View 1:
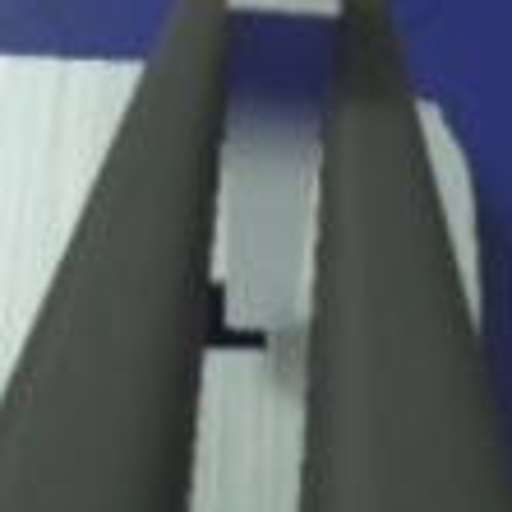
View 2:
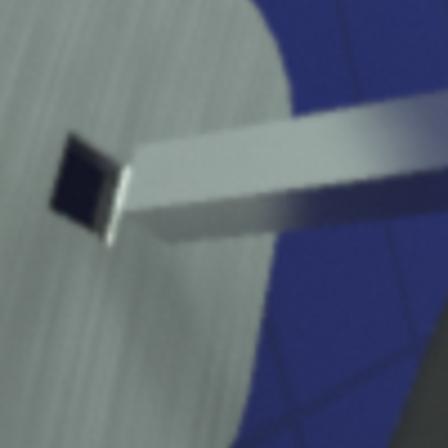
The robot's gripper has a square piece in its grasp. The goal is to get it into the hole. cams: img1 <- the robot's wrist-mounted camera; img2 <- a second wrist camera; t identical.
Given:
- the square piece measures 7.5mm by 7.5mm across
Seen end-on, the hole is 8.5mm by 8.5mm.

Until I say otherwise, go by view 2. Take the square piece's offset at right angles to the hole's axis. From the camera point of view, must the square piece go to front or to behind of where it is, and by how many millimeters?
To front, 2.6 mm

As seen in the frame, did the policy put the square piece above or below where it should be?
Below
